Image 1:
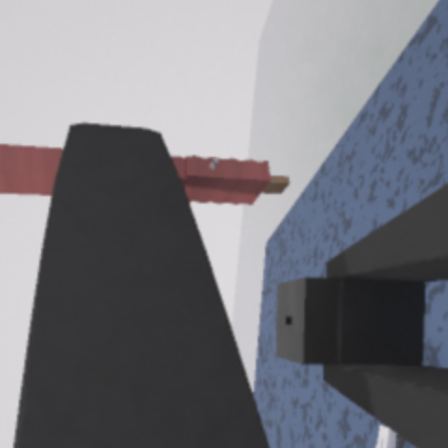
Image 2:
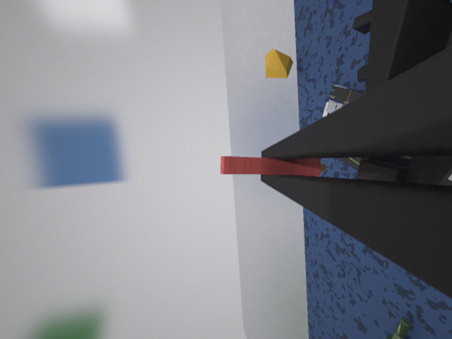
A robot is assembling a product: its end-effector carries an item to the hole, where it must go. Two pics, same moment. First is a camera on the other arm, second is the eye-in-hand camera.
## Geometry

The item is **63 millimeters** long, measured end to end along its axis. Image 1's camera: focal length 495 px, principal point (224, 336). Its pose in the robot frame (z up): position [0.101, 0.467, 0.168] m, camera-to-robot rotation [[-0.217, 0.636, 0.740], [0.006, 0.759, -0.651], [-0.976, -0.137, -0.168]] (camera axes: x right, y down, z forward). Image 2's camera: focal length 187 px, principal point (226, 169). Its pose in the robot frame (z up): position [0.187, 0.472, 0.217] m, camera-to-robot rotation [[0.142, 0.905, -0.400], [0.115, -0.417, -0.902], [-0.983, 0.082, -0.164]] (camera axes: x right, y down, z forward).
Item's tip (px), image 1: (285, 185)
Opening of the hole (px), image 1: (289, 320)
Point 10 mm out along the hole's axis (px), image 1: (239, 319)
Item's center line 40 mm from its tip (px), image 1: (68, 173)
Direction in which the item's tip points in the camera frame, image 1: [0.95, -0.04, 0.31]
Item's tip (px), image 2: (324, 167)
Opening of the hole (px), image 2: (372, 184)
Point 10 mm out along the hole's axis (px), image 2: (355, 188)
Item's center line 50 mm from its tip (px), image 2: (246, 165)
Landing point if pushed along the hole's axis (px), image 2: (327, 167)
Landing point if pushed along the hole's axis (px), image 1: (294, 186)

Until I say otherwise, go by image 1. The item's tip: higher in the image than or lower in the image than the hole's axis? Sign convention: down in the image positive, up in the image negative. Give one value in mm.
-26.0

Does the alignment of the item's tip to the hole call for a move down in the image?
Yes

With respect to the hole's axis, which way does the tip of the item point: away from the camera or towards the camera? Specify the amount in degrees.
Away, 9°

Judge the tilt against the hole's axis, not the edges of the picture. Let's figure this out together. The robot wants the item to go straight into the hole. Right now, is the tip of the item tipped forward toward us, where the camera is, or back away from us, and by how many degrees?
Back away from us, 9 degrees.

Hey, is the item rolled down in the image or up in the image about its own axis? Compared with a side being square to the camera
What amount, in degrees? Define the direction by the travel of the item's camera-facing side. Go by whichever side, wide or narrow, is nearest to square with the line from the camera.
Unclear from this view: somewhere between 51° up and 13° up. A closer look or another angle would help.

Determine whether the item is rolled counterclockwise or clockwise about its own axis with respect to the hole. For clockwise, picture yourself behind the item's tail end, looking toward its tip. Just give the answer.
Counterclockwise

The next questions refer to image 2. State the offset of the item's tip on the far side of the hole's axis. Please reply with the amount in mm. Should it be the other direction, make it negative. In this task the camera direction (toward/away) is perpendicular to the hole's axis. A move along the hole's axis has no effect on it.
22.9

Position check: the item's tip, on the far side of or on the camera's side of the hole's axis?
Far side
